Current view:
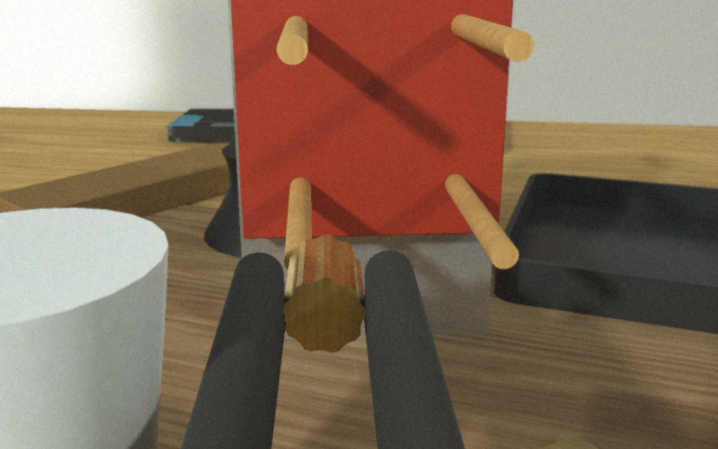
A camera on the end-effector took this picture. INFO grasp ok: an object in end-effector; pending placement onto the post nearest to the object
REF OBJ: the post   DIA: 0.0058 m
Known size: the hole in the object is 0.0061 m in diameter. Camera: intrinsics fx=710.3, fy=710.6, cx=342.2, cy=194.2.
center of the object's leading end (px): [324, 267]
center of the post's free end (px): [298, 261]
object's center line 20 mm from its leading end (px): [324, 313]
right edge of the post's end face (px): [312, 261]
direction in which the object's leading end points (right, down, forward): [-0.02, -0.30, 0.95]
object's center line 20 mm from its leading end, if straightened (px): [327, 313]
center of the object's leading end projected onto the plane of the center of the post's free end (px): [324, 265]

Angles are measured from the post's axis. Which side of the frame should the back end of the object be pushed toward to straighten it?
Right

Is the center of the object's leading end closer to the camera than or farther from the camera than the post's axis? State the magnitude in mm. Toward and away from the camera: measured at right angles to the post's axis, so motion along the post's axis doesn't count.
farther, 1 mm
